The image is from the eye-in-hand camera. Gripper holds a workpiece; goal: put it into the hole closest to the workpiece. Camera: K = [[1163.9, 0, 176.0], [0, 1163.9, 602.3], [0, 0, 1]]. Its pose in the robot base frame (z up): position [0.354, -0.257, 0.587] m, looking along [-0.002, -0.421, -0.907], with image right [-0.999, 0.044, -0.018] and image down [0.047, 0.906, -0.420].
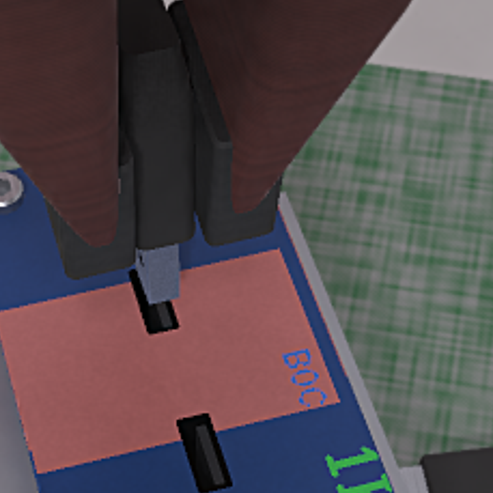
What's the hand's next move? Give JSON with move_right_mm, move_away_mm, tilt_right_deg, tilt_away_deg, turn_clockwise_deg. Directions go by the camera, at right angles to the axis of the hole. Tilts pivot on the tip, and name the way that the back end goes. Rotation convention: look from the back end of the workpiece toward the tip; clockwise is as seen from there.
{"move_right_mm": -0.3, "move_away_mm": 1.0, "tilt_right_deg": 0, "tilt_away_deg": -3, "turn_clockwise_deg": 1}
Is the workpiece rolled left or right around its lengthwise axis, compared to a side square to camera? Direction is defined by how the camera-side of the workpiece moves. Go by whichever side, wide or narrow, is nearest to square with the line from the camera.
Right
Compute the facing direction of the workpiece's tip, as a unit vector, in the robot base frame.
[0.00, 0.06, -1.00]
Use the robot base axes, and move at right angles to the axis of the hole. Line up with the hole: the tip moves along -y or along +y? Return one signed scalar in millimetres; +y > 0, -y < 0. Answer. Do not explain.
-1.0
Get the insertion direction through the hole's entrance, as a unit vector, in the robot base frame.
[0.00, 0.00, -1.00]
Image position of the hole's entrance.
(153,298)
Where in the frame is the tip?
(153,271)
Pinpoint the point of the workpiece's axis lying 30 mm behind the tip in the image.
(142,85)
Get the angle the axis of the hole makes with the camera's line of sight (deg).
40°
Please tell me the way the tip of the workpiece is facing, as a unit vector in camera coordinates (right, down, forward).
[0.02, 0.47, 0.88]
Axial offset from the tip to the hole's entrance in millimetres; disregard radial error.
7.1 mm
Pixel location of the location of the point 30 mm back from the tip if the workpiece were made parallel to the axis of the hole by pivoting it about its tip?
(144,95)
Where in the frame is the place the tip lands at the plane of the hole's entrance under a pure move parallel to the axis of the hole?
(155,304)
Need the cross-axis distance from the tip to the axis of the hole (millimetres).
1.0 mm
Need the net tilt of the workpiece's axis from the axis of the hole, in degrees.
3°
